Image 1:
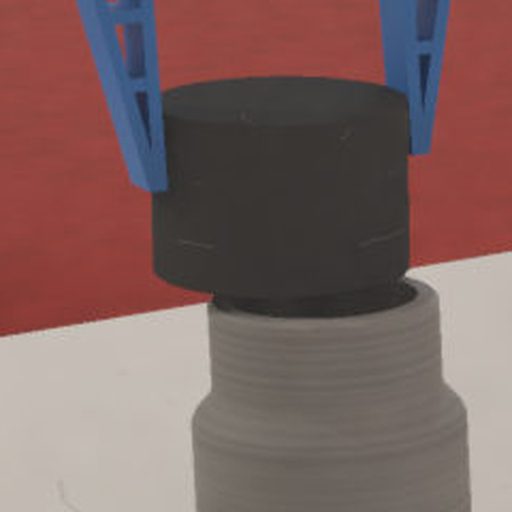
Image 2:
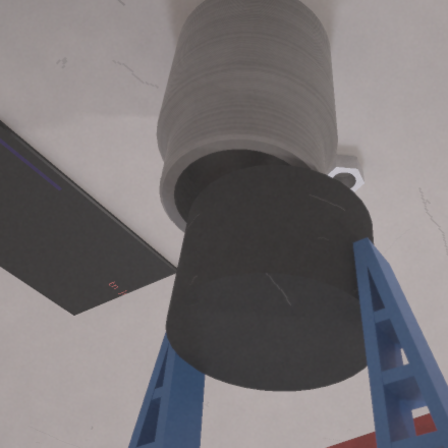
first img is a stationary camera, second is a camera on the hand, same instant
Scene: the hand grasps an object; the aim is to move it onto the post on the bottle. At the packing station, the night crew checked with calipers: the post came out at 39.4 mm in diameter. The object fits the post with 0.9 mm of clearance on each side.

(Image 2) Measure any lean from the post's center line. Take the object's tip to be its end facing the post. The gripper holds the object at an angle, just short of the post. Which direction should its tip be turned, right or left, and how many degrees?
Left, 2 degrees

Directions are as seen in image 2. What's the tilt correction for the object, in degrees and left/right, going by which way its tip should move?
2° left

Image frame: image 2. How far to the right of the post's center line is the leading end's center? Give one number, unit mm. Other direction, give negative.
9.1

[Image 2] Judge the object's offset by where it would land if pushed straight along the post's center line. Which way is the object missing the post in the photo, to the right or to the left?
It's missing it to the right.

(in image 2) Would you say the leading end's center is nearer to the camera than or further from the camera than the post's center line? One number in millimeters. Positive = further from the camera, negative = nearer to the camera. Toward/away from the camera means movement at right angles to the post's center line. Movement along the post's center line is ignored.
6.9

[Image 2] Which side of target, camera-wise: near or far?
Far.
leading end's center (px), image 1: (281, 268)
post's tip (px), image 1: (322, 296)
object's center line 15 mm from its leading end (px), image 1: (279, 182)
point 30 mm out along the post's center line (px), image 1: (313, 122)
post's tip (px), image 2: (242, 201)
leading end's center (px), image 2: (279, 232)
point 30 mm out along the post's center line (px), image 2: (234, 308)
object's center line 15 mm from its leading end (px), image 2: (276, 282)
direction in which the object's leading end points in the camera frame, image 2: [0.06, -0.70, 0.71]
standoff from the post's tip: 3.1 mm
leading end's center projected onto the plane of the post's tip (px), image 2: (279, 222)
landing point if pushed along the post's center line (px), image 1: (281, 285)
